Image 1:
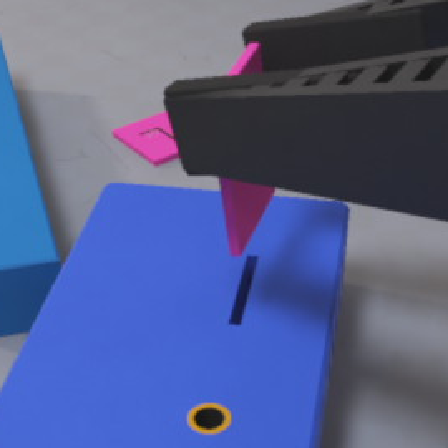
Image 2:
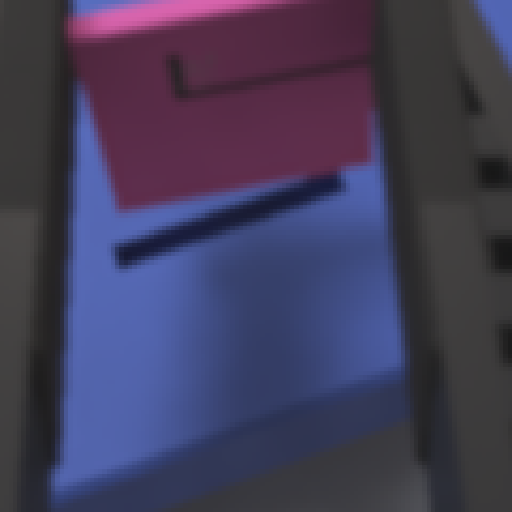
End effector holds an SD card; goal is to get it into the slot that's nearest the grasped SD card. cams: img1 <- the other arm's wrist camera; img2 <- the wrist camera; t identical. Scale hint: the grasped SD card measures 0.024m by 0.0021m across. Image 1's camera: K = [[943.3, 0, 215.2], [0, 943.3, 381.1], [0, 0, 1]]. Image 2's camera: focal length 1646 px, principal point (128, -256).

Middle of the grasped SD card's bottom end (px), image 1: (253, 222)
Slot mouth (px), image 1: (243, 288)
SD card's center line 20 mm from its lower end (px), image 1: (242, 132)
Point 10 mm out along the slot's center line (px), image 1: (244, 249)
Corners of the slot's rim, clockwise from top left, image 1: (247, 254), (258, 255), (240, 325), (228, 324)
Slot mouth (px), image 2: (230, 218)
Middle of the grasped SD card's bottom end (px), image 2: (244, 179)
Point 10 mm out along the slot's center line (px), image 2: (226, 186)
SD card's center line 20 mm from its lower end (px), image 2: (229, 74)
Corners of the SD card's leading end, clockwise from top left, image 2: (115, 193), (368, 144), (374, 164), (118, 214)
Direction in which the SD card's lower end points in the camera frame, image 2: [0.12, 0.64, 0.76]
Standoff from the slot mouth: 15.8 mm
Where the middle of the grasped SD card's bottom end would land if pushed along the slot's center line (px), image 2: (248, 229)
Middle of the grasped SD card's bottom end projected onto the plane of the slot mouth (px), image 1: (252, 285)
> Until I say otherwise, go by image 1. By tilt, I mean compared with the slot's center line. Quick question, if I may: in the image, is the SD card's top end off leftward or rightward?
It is off 7° leftward.
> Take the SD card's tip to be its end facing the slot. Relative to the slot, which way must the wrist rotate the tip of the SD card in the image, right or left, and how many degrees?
Left, 7 degrees
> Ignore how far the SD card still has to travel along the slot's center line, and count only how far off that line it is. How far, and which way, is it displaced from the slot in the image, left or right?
1.9 mm right
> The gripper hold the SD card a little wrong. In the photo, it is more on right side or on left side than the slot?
Right side
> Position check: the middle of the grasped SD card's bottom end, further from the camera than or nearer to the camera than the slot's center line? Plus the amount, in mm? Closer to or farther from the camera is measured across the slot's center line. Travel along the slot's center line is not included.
1.1 mm further
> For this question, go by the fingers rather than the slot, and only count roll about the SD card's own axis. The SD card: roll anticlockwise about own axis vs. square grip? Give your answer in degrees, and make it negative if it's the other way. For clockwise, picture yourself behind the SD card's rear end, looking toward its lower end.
9
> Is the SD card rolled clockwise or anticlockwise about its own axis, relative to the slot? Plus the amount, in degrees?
8° clockwise
